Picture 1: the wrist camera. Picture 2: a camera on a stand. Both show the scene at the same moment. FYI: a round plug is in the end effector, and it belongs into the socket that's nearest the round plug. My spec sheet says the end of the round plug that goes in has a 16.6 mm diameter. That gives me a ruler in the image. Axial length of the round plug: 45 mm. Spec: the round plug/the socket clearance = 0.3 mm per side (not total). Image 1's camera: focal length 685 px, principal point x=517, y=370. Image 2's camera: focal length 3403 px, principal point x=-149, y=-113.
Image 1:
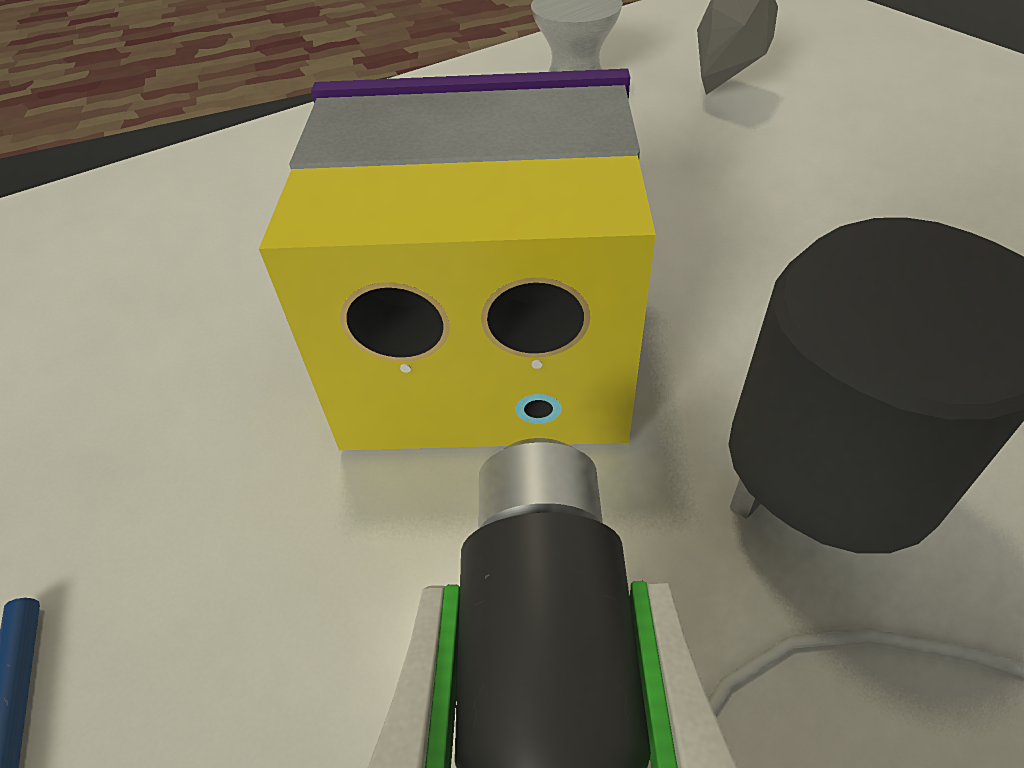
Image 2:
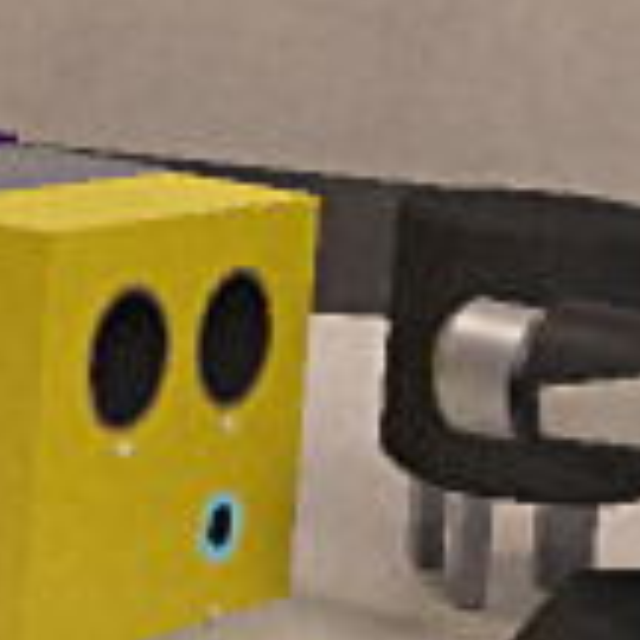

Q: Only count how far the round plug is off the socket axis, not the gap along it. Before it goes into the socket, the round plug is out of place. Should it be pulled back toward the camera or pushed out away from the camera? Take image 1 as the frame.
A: Pushed out

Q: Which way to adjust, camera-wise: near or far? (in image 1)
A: Far.

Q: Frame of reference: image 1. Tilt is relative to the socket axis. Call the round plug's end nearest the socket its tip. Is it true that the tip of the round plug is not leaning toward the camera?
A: No

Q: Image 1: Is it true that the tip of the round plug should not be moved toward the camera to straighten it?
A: Yes

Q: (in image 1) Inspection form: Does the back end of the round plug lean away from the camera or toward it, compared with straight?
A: The back end leans 2° away from the camera.
